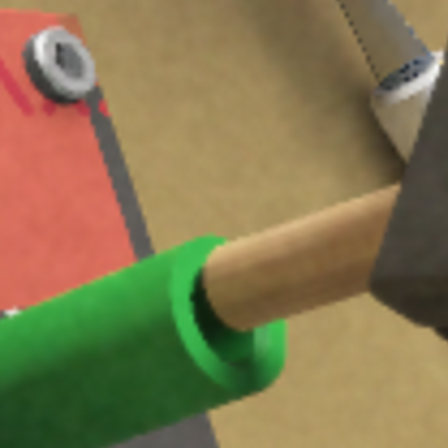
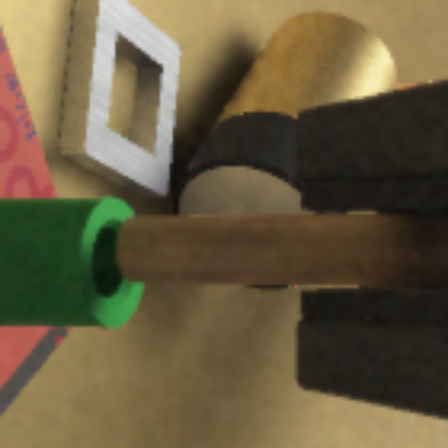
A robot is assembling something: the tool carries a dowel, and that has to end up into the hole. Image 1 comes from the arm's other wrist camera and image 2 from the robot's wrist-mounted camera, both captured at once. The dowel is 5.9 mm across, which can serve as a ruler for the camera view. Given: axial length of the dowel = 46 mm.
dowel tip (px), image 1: (236, 287)
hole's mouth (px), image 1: (231, 314)
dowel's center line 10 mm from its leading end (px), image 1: (357, 247)
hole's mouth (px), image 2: (114, 262)
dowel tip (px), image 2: (135, 249)
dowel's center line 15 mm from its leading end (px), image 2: (297, 250)
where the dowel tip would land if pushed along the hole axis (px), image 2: (120, 249)
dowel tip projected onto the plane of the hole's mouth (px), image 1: (220, 293)

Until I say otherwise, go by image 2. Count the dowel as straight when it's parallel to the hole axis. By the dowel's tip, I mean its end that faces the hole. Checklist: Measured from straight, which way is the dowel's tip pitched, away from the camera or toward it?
The tip is pitched 3° away from the camera.

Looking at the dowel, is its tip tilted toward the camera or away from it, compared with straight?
away
